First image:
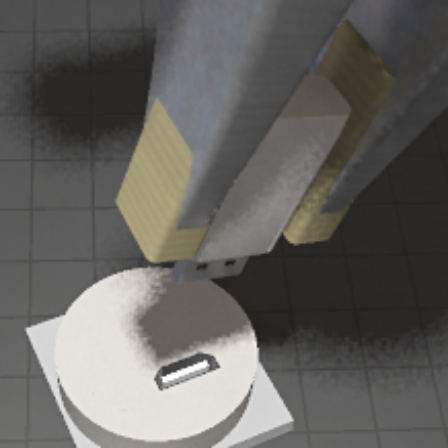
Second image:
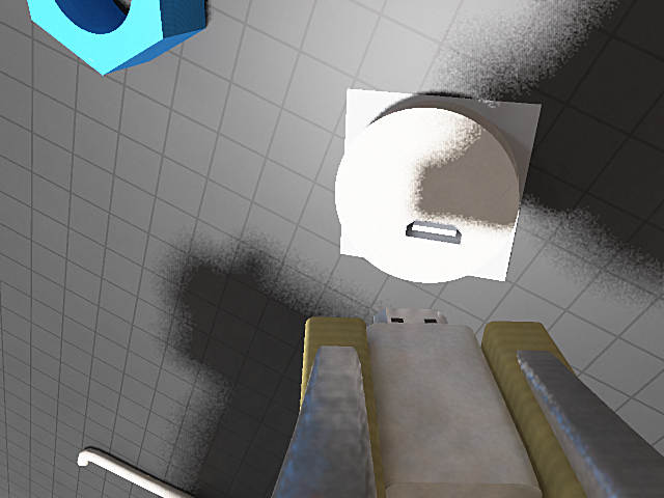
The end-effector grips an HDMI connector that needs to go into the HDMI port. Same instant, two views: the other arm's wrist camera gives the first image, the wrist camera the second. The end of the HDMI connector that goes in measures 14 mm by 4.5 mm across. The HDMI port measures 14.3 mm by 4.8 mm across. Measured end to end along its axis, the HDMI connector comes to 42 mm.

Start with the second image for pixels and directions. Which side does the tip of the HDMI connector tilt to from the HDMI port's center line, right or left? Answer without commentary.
Left
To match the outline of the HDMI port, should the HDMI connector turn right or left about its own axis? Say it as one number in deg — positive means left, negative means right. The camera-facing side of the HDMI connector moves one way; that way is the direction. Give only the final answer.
0
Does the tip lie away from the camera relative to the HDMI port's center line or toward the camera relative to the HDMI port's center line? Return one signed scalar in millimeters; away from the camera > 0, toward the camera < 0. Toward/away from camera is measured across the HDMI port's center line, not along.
1.5
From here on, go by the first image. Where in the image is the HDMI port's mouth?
(185, 369)
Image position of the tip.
(203, 270)
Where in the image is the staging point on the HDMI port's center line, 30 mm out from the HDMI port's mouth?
(191, 295)
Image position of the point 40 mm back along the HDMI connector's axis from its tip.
(289, 105)
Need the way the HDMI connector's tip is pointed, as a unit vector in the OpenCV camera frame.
[-0.29, 0.63, 0.72]
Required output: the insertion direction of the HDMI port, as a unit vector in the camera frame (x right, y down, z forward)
[0.00, 0.55, 0.83]
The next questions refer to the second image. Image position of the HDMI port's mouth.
(433, 231)
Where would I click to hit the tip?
(409, 318)
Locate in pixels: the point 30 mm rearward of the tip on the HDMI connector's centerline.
(439, 436)
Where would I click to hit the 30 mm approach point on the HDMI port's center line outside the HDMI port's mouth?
(413, 285)
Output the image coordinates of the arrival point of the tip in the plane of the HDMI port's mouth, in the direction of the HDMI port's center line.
(436, 238)
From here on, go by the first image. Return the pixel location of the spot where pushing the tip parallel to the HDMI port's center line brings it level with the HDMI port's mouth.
(192, 374)
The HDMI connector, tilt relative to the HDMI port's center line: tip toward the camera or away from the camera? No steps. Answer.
Toward
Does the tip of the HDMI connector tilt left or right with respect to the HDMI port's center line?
Left
